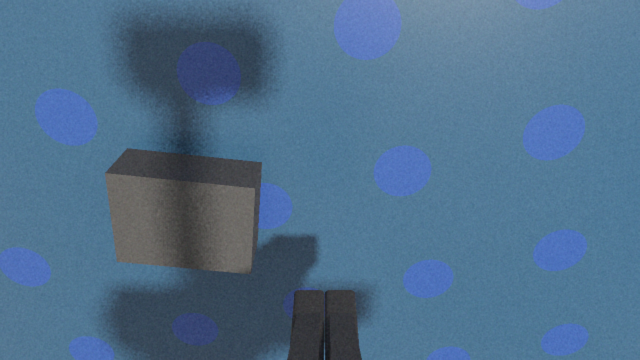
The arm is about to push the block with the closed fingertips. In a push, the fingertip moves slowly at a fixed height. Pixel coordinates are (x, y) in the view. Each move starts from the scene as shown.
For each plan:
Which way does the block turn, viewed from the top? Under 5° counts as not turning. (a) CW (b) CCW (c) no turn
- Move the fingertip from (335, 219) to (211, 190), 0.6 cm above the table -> b
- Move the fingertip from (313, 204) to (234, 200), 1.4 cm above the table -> b
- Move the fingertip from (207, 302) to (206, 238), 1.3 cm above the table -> b
